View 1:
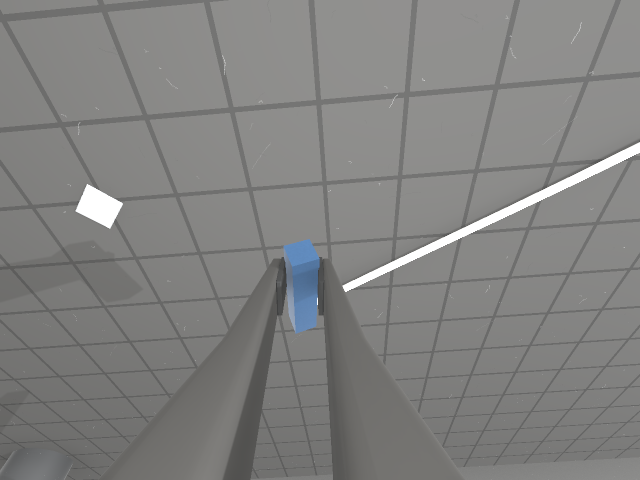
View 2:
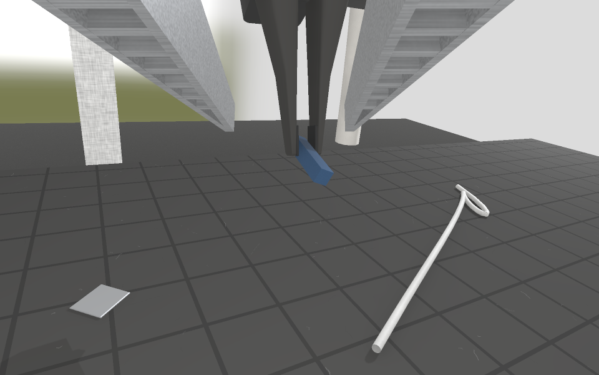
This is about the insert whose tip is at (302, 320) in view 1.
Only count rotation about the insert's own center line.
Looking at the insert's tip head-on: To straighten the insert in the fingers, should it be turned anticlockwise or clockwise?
Anticlockwise
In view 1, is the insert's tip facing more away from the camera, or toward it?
Away
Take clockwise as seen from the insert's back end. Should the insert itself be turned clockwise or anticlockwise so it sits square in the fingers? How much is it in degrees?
Clockwise, 21.0 degrees
